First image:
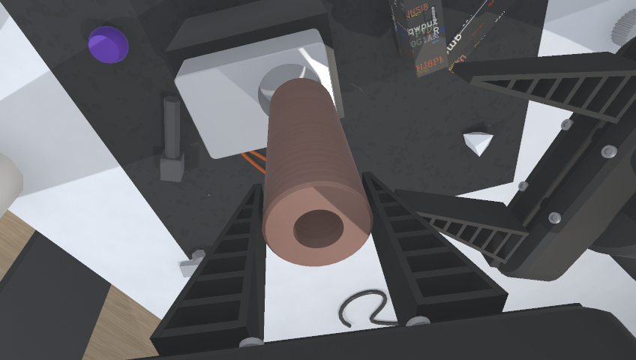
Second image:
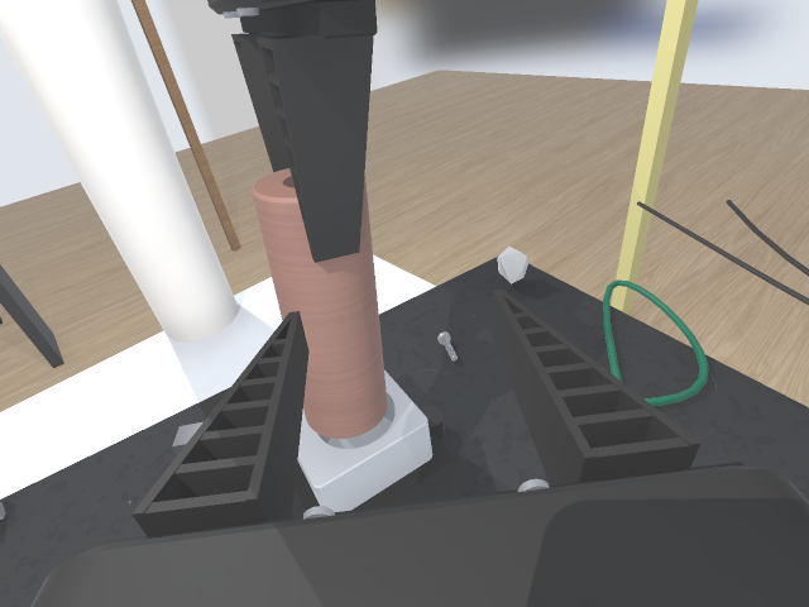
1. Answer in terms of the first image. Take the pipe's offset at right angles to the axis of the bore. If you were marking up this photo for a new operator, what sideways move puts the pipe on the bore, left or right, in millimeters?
Left, 5 mm
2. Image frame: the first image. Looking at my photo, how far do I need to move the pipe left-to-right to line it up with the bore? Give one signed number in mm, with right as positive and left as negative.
-5 mm
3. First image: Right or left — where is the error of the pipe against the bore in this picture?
Right
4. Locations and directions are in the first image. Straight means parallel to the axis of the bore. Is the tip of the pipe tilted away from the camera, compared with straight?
Yes
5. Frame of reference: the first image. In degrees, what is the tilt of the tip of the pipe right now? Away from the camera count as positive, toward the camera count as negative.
+5°
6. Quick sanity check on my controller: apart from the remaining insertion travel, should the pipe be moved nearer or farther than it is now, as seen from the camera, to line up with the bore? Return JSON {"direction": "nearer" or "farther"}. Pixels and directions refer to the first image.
{"direction": "nearer"}
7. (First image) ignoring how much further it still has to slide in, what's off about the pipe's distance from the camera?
it's too far
